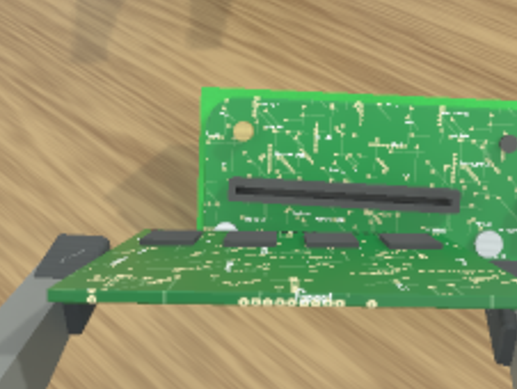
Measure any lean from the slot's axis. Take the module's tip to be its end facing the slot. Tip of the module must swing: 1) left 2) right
2

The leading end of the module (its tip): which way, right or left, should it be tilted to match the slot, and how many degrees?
Right, 5°

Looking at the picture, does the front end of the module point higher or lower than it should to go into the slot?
lower

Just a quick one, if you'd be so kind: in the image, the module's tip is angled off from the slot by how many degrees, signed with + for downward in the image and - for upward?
+3°

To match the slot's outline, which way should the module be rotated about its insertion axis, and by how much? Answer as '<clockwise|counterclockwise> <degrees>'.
clockwise 2

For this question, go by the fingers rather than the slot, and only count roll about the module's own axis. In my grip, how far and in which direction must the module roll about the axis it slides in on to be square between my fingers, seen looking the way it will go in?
2° clockwise

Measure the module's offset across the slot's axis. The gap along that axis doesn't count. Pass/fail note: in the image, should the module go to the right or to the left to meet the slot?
To the right

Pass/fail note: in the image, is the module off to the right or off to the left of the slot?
Off to the left
